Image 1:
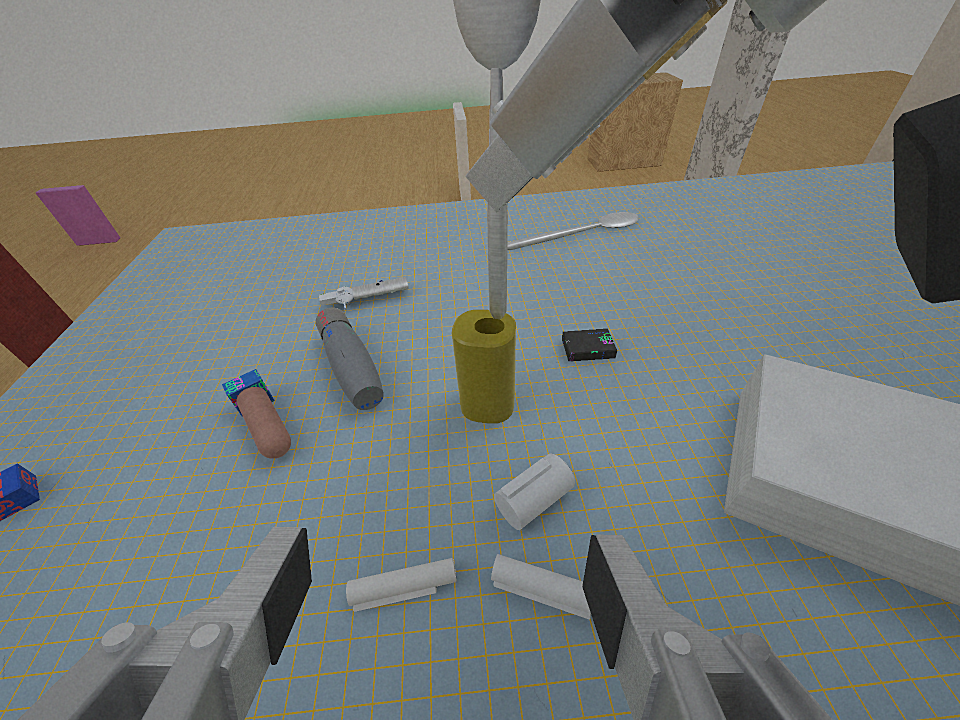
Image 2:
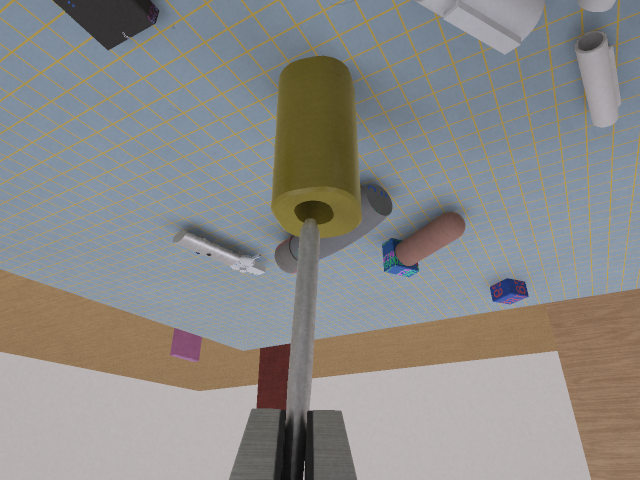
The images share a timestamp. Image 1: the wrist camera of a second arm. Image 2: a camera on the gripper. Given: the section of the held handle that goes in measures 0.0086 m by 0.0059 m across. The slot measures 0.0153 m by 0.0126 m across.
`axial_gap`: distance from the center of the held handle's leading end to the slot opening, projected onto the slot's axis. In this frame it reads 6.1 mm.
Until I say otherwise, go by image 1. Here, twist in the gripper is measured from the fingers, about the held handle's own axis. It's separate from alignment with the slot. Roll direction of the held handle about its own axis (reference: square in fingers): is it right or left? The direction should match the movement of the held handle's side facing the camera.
right
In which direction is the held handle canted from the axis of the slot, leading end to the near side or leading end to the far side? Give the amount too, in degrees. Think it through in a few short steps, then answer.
Leading end at [497, 317]
50 mm back along its center line: [497, 216]
If it were straight, that would be at [496, 218]
The difference has a component of 3.0 px to the far side
At about 1.1 px/mm, that's 3.0 / 1.1 = 2.7 mm
Its tail end leans asin(2.7 / 50) = 3° that way, so its leading end points to the near side
=> near side, 3 degrees
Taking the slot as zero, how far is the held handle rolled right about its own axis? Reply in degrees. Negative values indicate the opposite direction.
-6
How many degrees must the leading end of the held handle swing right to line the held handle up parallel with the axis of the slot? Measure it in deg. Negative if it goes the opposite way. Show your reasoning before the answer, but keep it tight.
Leading end at [497, 317]
50 mm back along its center line: [497, 216]
If it were straight, that would be at [496, 218]
The difference has a component of 1.4 px right
At about 2.46 px/mm, that's 1.4 / 2.46 = 0.6 mm
Its tail end leans asin(0.6 / 50) = 1° that way, so its leading end points left
=> +1
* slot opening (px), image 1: [489, 325]
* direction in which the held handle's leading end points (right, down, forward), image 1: [0.04, 0.75, 0.66]
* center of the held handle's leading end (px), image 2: [311, 222]
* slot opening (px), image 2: [314, 213]
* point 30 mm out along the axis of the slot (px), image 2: [313, 297]
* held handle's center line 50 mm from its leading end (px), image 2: [299, 385]
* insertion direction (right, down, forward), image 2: [0.00, -0.88, 0.47]
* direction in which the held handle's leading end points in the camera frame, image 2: [0.05, -0.89, 0.46]
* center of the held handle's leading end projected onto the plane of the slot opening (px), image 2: [311, 206]
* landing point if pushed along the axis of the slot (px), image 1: [498, 326]
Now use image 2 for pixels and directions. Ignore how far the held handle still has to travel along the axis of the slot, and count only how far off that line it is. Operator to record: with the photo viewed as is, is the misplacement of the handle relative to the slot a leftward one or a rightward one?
Leftward
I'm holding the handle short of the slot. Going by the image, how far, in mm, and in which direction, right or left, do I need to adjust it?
1.0 mm, right
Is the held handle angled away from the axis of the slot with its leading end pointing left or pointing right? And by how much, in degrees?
right, 3 degrees
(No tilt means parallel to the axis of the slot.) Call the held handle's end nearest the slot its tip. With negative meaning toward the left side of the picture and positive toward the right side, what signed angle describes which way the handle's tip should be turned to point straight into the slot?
-3°
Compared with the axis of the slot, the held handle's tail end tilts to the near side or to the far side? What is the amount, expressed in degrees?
far side, 1 degree
